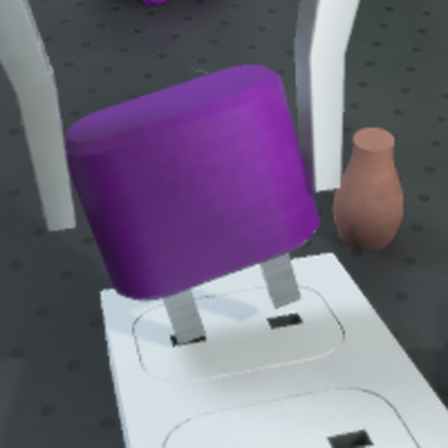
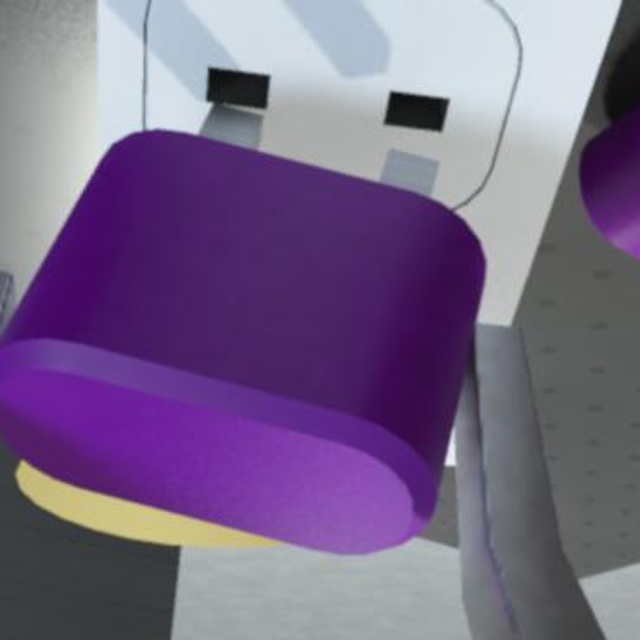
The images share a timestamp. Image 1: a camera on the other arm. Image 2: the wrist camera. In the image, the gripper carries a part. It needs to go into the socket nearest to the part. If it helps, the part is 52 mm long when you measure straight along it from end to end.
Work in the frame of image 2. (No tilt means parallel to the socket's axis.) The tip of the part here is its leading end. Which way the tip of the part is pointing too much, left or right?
It points too much to the right.
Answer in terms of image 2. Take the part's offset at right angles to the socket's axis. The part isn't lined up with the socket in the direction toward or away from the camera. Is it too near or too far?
Too far
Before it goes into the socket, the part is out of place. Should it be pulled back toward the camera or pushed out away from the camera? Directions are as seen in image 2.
Pulled back
